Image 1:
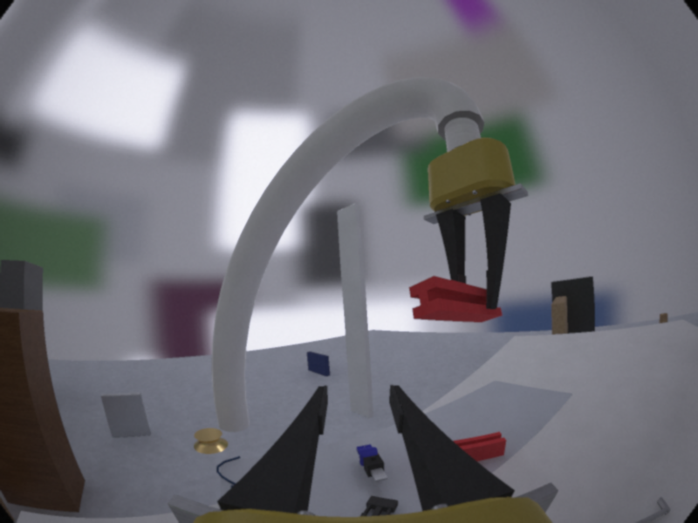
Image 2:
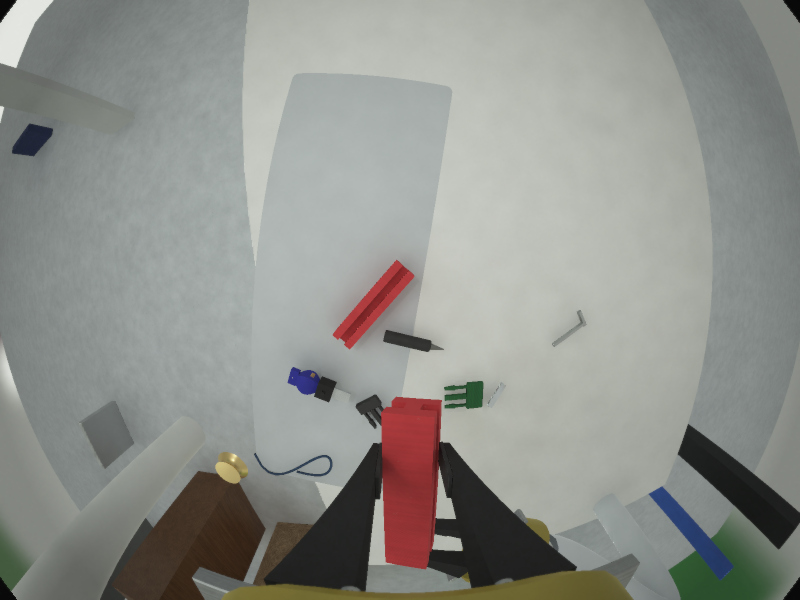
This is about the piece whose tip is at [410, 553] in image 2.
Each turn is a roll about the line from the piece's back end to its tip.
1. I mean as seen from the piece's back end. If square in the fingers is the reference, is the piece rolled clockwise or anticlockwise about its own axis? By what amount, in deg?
15° clockwise
